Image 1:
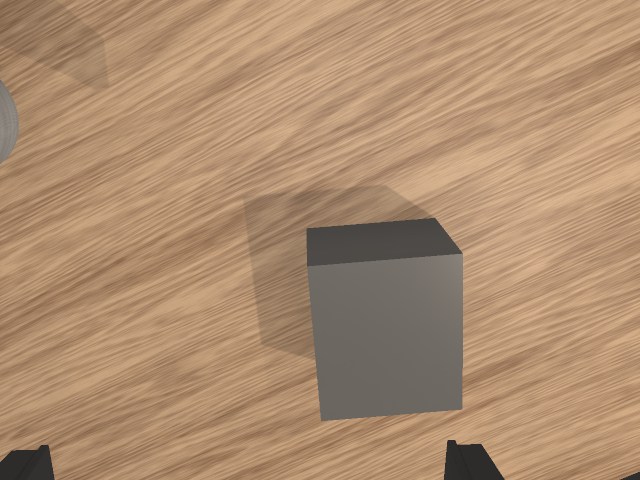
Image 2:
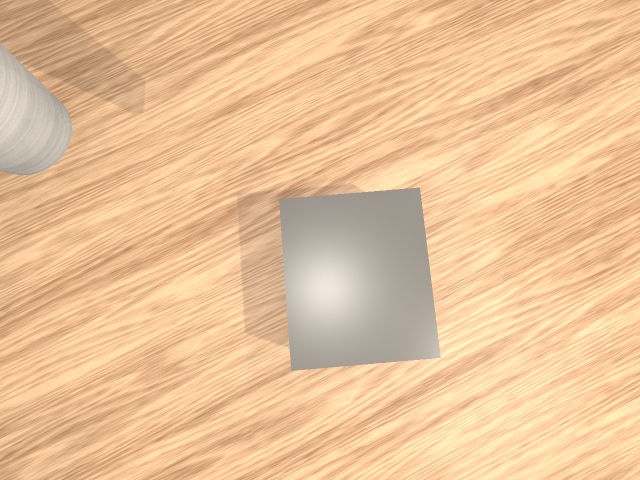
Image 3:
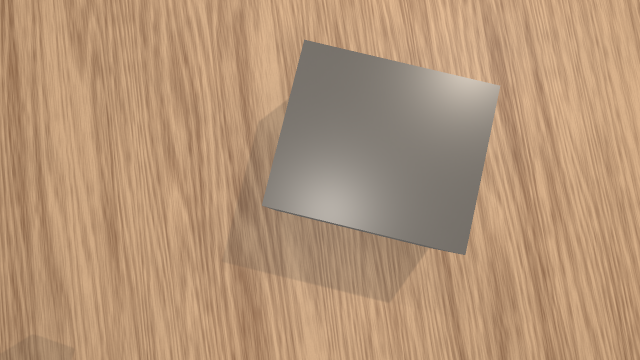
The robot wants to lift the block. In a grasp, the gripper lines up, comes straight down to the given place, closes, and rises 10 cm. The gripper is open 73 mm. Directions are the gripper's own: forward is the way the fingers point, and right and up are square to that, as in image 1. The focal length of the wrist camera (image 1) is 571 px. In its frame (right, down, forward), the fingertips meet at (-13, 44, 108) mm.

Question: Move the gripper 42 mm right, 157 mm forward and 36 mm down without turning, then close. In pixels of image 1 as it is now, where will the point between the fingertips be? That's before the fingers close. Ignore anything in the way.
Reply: (371, 300)

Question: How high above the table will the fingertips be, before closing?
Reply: 15 mm

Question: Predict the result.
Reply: It's held firmly, and lifts cleanly.

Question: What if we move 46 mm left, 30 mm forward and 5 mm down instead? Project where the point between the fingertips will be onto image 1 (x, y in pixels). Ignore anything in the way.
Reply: (68, 407)

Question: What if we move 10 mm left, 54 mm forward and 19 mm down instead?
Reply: (234, 396)

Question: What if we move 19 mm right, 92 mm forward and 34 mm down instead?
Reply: (328, 369)

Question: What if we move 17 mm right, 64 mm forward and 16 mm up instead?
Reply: (329, 269)

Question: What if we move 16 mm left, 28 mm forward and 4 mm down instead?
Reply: (195, 403)
